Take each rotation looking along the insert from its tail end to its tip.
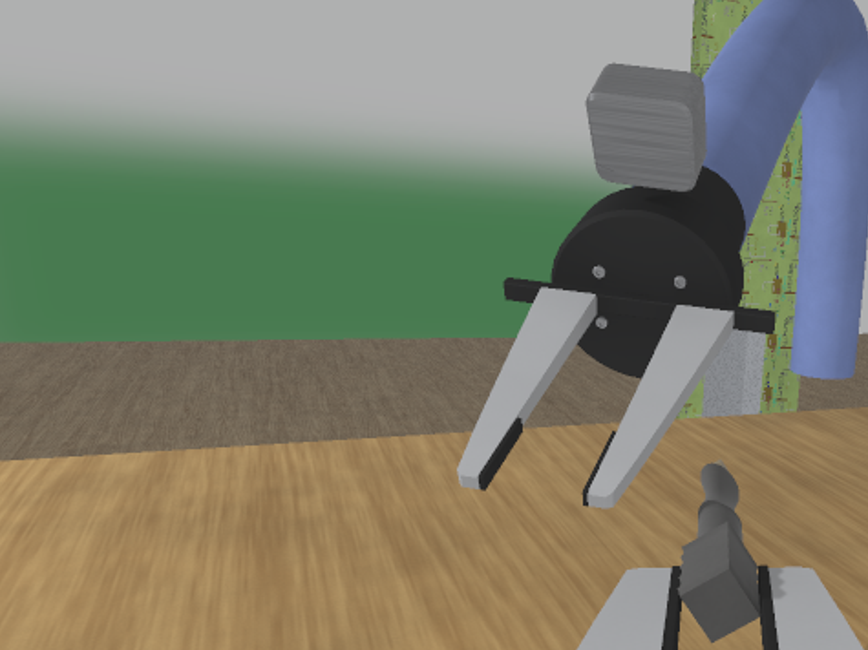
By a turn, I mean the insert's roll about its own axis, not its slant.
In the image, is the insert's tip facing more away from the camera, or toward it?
Away
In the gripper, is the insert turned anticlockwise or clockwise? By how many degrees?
Anticlockwise, 31 degrees
